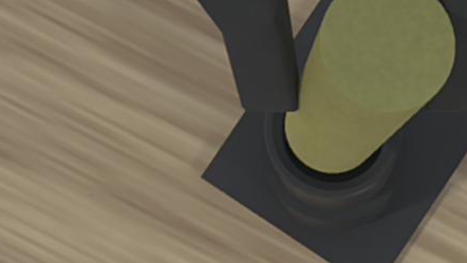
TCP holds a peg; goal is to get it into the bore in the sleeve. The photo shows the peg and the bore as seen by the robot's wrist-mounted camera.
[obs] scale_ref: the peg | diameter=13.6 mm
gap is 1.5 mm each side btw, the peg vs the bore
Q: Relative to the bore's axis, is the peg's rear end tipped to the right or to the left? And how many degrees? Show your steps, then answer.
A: Tip at (332, 126)
30 mm back along its center line: (364, 78)
If it were straight, that would be at (330, 78)
The difference has a component of 34.3 px to the right
At about 8.76 px/mm, that's 34.3 / 8.76 = 3.9 mm
Its rear end leans asin(3.9 / 30) = 7° that way, so its tip points to the left
Final answer: 7° right
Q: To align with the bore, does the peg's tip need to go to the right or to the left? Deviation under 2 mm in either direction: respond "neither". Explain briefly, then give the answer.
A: Tip at (332, 126), bore at (333, 129)
Gap along the axis ≈ 12.7 mm
Pushed straight in, it lands at (332, 140)
Its miss has a component of 0.8 px to the left
Scale that way ≈ 6.32 px/mm
Offset = 0.8 / 6.32 = 0.1 mm
Final answer: neither
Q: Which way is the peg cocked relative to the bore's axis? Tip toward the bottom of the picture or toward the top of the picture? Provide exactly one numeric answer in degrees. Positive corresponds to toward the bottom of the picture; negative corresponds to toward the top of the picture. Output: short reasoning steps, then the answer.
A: Tip at (332, 126)
30 mm back along its center line: (364, 78)
If it were straight, that would be at (330, 78)
The difference has a component of 1.1 px toward the top of the picture
At about 8.73 px/mm, that's 1.1 / 8.73 = 0.1 mm
Its rear end leans asin(0.1 / 30) = 0° that way
Final answer: 0
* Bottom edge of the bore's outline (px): (333, 181)
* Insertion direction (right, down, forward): [-0.04, 0.02, 1.00]
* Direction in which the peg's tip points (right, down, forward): [-0.17, 0.02, 0.99]
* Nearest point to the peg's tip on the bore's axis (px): (333, 113)
